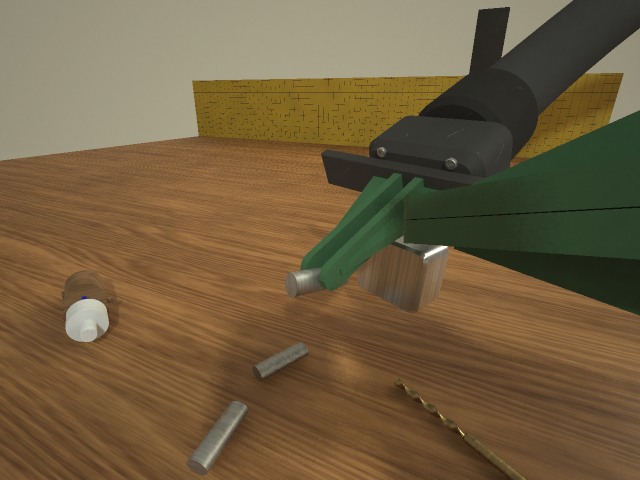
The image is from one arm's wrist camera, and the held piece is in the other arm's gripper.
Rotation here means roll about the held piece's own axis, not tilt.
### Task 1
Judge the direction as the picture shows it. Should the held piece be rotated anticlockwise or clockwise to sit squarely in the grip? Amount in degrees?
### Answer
19° clockwise
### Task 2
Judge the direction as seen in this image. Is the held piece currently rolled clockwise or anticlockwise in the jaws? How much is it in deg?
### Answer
19° anticlockwise
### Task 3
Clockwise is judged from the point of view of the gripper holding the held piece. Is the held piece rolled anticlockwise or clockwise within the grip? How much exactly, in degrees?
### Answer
19° clockwise
